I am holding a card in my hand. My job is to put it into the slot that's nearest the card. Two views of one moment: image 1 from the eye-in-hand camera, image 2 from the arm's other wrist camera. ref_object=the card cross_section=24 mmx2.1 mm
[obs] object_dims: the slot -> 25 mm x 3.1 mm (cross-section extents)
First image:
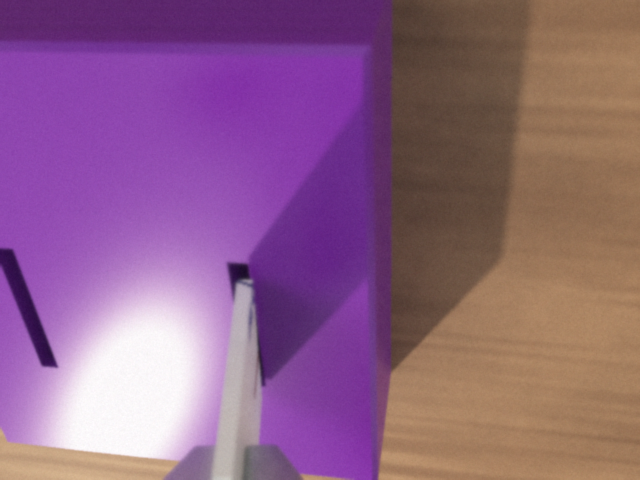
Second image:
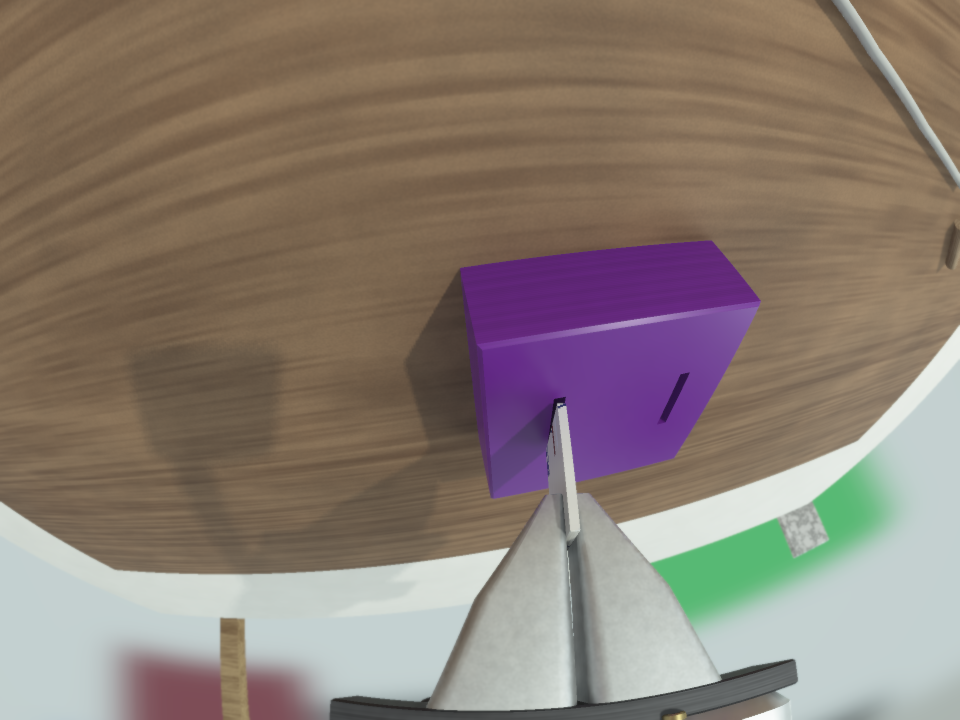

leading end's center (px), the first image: (250, 341)
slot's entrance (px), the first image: (247, 328)
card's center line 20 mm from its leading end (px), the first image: (239, 455)
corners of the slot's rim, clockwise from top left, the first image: (226, 262), (248, 263), (266, 386), (247, 385)
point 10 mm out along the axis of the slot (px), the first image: (230, 379)
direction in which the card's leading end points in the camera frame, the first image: [-0.01, -0.60, 0.80]
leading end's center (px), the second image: (555, 428)
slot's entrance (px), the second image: (555, 424)
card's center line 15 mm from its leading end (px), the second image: (560, 480)
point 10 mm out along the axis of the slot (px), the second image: (565, 457)
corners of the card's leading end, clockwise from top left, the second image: (557, 402), (565, 402), (553, 450), (545, 450)
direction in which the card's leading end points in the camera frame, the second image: [0.00, -0.77, 0.64]
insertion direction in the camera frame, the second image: [-0.17, -0.75, 0.64]
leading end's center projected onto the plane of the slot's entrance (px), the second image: (553, 423)
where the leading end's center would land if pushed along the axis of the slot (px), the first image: (253, 333)
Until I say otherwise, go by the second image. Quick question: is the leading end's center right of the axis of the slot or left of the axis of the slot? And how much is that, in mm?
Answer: left, 0.5 mm
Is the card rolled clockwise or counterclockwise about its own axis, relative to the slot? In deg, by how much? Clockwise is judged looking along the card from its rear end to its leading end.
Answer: clockwise, 3°
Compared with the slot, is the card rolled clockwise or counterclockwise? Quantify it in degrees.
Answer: clockwise, 3°
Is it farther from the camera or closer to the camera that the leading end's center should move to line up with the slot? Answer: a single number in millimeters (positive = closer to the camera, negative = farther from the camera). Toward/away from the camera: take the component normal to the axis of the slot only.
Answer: -1.1
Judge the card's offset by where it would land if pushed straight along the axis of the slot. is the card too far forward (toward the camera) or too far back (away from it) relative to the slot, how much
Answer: too far forward, 1.1 mm
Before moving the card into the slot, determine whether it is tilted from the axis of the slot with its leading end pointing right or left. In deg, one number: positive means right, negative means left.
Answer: 10
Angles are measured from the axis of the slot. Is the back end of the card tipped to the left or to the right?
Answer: left
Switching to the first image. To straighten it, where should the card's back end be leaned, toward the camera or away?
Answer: It should be leaned away from the camera.
